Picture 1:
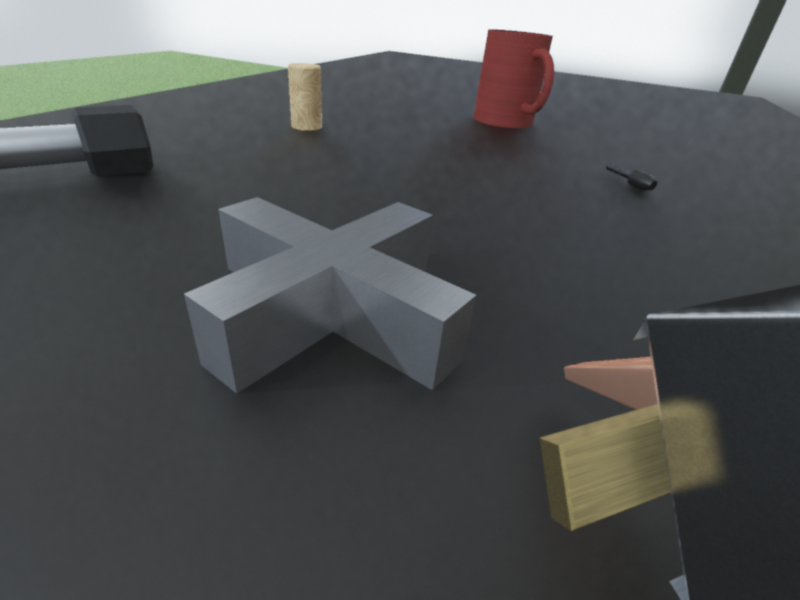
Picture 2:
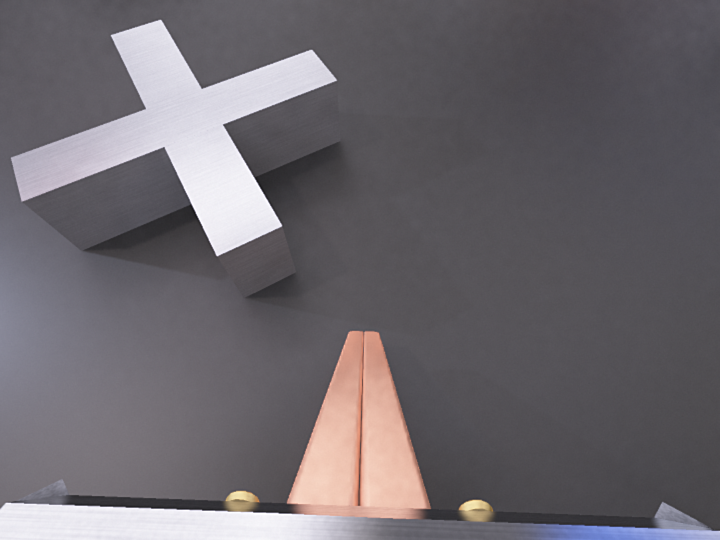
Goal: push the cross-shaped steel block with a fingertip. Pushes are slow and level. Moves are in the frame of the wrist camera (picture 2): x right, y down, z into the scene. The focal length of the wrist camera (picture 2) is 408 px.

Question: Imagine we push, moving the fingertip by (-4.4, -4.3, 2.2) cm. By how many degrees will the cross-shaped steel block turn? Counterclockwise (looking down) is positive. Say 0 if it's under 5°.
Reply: 0
